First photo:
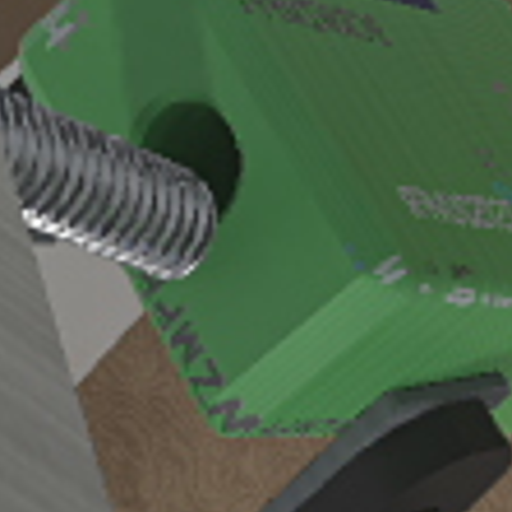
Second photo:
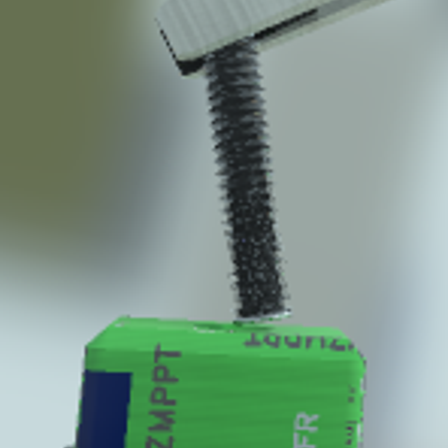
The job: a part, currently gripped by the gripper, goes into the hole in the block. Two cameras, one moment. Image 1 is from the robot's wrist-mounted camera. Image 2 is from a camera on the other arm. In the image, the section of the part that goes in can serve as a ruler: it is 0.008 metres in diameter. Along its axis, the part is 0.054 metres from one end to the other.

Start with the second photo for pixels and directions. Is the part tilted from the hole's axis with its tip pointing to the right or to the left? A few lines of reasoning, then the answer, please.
Tip at [263, 320]
30 mm back along its center line: [234, 88]
If it were straight, that would be at [281, 86]
The difference has a component of 47.0 px to the left
At about 7.57 px/mm, that's 47.0 / 7.57 = 6.2 mm
Its back end leans asin(6.2 / 30) = 12° that way, so its tip points to the right
Answer: right

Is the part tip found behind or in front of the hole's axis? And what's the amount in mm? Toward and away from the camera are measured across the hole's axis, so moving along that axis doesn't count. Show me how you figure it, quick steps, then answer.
The second photo: tip at [263, 320], hole at [233, 327]
The first photo: tip at [176, 225], hole at [183, 161]
Let g be the gap along the axis, d the offset away from the second photo's camera, and s the offset to the right in the second photo
s ≈ 3.8 mm
In the second photo it looks 1.1 mm out along the axis: 1.0 g + 0.08 d = 1.1
In the first photo it looks 0.2 mm out along the axis: 0.54 g - 0.64 d - 0.54 s = 0.2
Solving: g = 1.3 mm, d = -2.4 mm
Answer: in front, 2.4 mm

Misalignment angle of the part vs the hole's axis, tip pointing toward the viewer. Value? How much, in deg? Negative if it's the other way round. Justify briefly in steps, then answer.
If it were straight, the part would be seen about 86° from end-on
It's seen about 87° from end-on
Its back end leans 87 - 86 = 1° away from the viewer, so its tip points toward the viewer
Answer: +1
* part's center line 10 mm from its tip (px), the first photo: [89, 188]
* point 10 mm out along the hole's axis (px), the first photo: [107, 150]
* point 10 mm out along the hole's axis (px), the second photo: [239, 248]
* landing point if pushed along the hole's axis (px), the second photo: [262, 330]
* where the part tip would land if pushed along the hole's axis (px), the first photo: [185, 226]

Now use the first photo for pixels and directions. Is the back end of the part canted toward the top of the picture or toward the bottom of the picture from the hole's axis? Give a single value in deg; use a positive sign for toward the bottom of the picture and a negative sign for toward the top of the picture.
-10

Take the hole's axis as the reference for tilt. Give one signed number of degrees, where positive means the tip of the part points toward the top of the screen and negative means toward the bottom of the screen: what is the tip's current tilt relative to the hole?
-10

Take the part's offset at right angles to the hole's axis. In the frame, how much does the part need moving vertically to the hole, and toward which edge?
4.4 mm, toward the top edge

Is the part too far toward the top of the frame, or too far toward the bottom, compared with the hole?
Too far toward the bottom
